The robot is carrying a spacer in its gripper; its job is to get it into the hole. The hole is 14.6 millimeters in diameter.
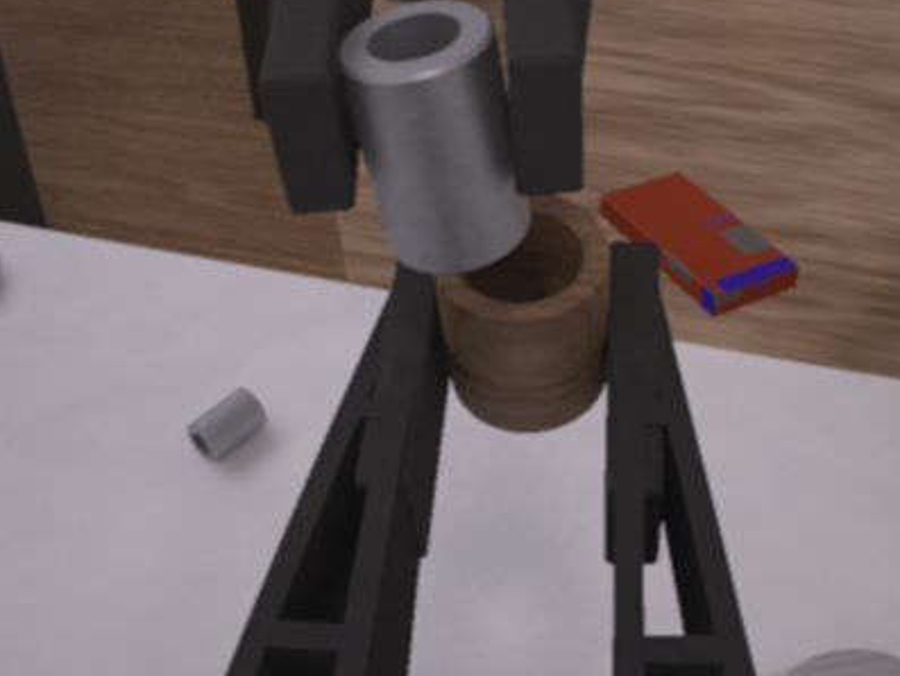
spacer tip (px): x=458, y=225
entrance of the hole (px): x=520, y=250
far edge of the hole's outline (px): x=515, y=206
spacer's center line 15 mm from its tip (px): x=428, y=98
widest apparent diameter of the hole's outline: 127 px
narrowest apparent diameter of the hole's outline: 92 px
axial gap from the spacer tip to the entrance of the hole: 15.2 mm
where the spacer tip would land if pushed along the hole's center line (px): x=471, y=324
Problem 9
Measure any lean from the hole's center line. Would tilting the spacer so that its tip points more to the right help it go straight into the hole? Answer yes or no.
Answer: no
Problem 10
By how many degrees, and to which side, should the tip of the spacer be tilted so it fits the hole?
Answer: 5.6° to the left
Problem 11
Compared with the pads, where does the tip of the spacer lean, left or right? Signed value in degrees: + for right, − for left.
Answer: 5.9
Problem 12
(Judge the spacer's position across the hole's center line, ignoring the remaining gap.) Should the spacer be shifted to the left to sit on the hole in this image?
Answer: No
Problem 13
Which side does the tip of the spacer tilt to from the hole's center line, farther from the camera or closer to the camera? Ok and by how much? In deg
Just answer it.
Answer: 7.4° closer
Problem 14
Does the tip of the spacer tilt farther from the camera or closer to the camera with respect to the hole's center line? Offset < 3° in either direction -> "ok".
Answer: closer
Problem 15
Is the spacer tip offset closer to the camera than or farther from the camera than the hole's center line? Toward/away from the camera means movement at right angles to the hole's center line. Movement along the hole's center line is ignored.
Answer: closer
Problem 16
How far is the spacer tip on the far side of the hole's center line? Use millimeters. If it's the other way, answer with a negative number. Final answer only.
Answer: -10.2
